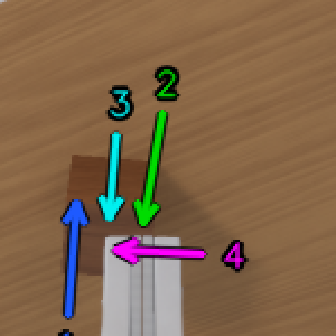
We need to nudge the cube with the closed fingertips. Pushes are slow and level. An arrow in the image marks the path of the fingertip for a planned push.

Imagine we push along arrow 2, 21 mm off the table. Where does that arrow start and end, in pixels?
From (162, 114) to (143, 222)

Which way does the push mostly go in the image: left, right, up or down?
down

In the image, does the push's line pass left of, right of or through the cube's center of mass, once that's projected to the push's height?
Right of it

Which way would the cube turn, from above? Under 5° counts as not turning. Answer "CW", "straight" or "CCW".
CW
